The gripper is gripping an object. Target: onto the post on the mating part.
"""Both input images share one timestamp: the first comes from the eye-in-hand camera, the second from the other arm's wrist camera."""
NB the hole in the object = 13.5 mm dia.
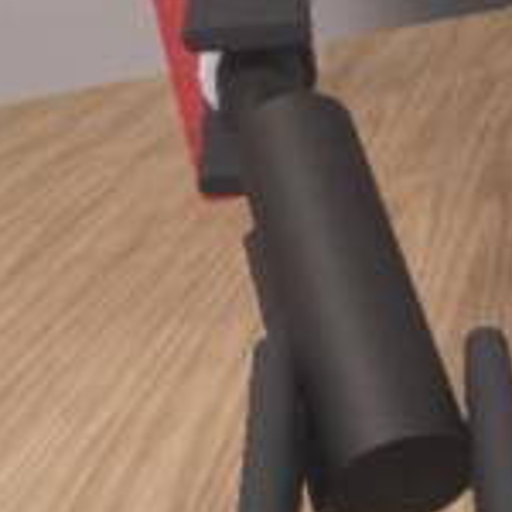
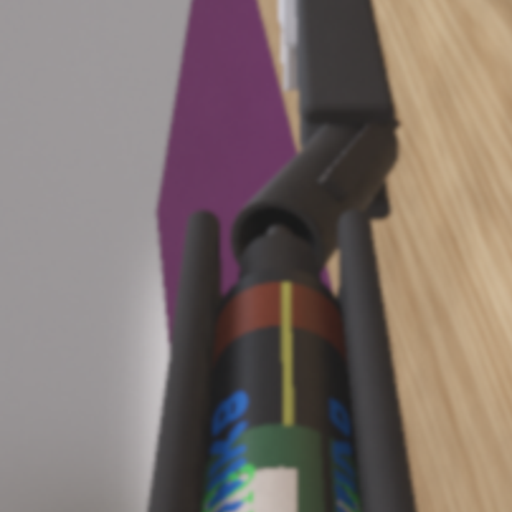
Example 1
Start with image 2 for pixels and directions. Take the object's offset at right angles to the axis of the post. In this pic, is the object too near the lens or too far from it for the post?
Too far
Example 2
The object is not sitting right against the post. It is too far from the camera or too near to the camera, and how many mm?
Too far from the camera, by 4.6 mm.
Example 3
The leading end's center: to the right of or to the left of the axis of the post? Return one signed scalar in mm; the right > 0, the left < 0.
-0.4
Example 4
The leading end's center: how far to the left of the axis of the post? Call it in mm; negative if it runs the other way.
0.4
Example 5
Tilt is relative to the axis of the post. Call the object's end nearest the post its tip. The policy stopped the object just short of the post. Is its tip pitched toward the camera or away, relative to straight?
Its tip is pitched toward the camera.
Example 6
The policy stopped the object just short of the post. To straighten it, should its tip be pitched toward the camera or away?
Its tip should be pitched away from the camera.
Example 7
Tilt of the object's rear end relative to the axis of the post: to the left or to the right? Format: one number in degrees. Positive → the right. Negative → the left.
19
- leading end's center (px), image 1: [294, 137]
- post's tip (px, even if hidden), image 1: [259, 131]
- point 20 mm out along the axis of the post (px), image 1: [259, 198]
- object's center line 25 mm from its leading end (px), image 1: [339, 279]
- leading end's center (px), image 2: [276, 246]
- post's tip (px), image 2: [279, 236]
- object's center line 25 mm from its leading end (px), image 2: [321, 192]
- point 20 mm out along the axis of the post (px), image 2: [278, 170]
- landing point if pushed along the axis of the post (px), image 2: [276, 261]
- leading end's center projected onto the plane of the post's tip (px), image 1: [293, 125]
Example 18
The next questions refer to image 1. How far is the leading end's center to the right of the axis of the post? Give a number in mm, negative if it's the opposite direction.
4.6
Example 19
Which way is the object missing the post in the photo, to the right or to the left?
It's missing it to the right.
